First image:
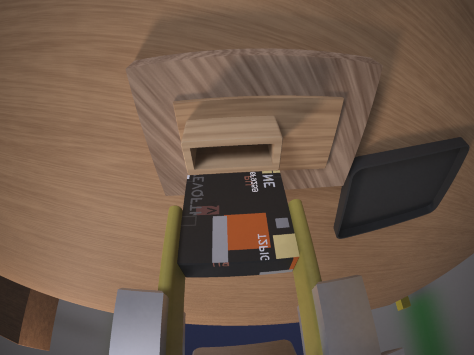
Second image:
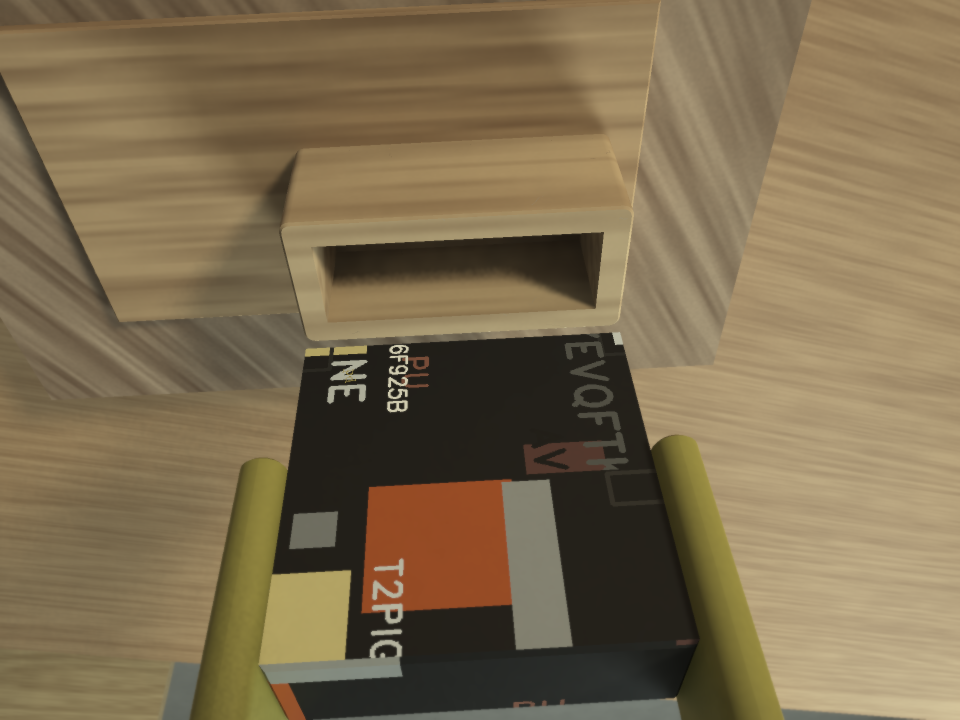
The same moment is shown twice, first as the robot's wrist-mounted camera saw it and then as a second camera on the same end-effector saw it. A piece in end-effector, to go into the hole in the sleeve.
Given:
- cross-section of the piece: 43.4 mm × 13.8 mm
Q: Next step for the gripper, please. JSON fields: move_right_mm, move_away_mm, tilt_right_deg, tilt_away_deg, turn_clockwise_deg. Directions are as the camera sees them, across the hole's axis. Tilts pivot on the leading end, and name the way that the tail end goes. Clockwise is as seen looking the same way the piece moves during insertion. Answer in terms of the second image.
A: {"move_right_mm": 0.0, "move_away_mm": -0.9, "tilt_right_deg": 0, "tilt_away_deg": 0, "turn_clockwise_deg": 0}

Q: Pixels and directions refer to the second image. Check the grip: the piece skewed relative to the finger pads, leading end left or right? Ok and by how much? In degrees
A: 0°
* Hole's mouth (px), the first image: (232, 156)
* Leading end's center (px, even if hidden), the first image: (234, 182)
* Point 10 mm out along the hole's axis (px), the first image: (233, 169)
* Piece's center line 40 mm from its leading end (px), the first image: (238, 257)
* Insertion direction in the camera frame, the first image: [-0.05, -0.71, 0.70]
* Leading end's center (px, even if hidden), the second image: (465, 372)
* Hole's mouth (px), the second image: (459, 279)
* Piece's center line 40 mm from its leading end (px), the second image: (479, 637)
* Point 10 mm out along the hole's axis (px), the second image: (462, 320)
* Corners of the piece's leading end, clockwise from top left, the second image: (311, 348), (614, 332), (606, 393), (326, 409)
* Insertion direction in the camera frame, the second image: [-0.05, -0.71, 0.70]
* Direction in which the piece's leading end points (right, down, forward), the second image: [-0.05, -0.71, 0.70]
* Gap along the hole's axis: 20.0 mm
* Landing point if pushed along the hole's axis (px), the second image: (460, 283)
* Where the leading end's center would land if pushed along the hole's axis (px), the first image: (232, 155)
